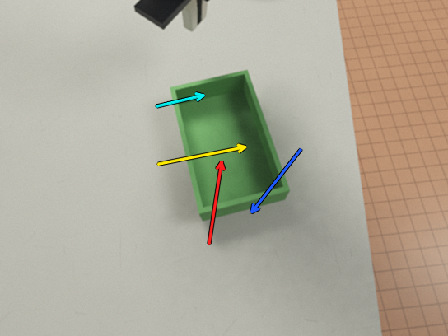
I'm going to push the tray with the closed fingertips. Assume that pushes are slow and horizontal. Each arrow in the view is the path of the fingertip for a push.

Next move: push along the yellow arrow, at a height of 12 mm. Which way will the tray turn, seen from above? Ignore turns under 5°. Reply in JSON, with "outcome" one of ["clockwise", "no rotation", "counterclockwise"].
{"outcome": "counterclockwise"}
